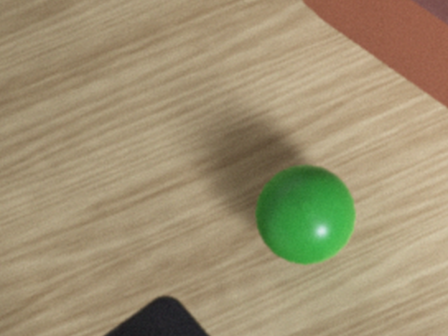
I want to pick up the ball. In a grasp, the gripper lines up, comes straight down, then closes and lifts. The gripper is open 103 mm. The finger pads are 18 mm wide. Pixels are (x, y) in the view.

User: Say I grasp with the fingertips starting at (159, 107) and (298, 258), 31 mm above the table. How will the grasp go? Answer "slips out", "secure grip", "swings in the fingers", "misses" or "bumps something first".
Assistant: bumps something first
